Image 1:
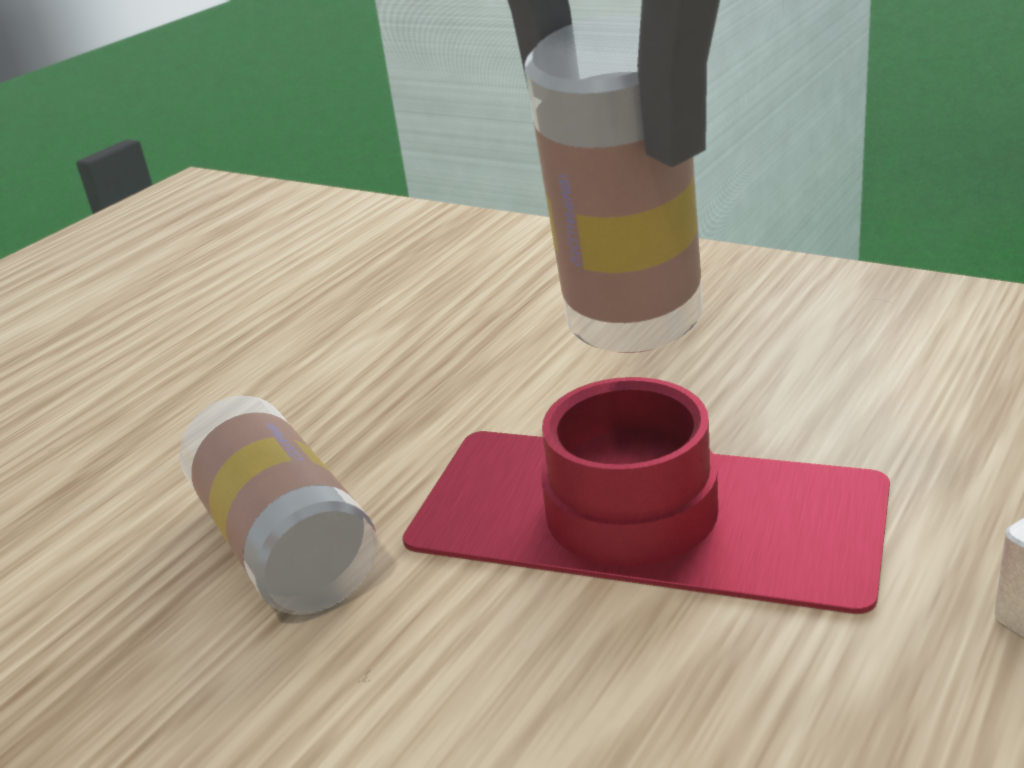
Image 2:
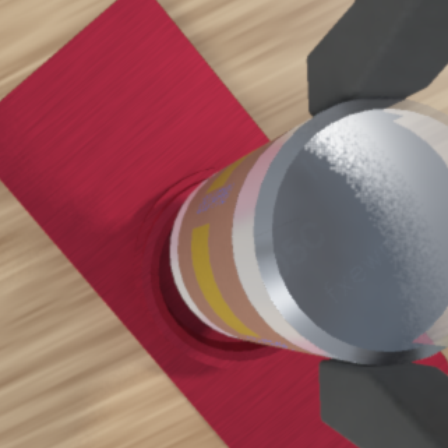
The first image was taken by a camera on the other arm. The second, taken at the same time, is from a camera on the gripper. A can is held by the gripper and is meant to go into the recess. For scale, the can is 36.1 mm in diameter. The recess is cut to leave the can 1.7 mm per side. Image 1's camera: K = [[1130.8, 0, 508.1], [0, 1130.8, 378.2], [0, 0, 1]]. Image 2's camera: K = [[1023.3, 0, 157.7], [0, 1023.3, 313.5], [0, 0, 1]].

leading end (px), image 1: (634,314)
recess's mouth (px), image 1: (624,420)
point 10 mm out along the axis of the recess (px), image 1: (622,390)
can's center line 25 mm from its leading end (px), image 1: (625,235)
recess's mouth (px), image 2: (239,273)
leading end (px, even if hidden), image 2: (255,252)
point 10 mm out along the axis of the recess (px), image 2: (244,277)
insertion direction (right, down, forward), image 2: [-0.02, -0.14, 0.99]
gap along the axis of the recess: 37.3 mm
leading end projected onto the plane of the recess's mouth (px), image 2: (238,240)
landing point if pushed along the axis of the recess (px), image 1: (642,431)
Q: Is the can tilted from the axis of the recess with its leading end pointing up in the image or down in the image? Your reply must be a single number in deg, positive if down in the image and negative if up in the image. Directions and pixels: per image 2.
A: 6
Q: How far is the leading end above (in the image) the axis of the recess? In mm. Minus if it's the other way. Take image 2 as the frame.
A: 7.9
